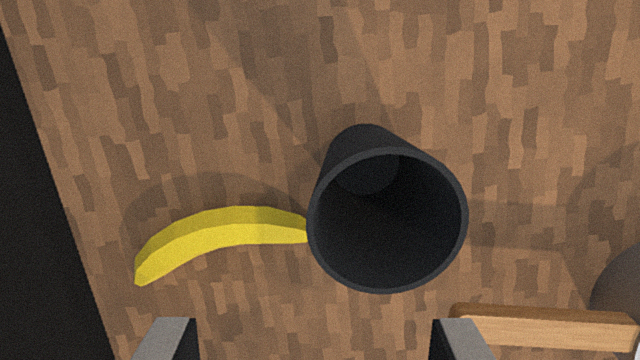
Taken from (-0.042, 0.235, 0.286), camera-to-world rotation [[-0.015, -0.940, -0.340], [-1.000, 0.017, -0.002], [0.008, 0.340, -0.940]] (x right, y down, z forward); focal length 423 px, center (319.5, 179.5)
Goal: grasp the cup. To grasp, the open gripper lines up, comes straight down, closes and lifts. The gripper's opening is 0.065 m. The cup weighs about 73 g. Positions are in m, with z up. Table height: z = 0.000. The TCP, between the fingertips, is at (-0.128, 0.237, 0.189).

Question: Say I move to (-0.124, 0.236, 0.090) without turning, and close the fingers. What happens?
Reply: It's held firmly, and lifts cleanly.
